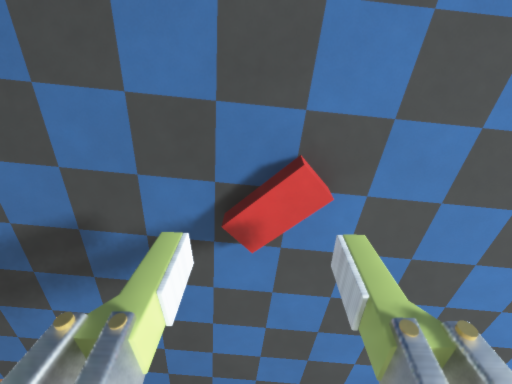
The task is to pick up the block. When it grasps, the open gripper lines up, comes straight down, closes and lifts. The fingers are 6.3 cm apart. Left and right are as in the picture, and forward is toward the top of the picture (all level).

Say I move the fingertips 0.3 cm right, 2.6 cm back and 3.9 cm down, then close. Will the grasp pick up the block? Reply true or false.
false

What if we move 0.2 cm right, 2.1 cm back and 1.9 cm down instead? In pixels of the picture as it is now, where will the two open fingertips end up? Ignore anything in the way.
(208, 253) and (323, 255)

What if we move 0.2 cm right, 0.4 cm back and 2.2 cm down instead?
(206, 225) and (325, 227)

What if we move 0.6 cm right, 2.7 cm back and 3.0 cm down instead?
(220, 249) and (324, 250)

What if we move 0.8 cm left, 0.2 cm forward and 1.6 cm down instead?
(183, 222) and (309, 224)

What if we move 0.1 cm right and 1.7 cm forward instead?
(189, 216) and (343, 218)
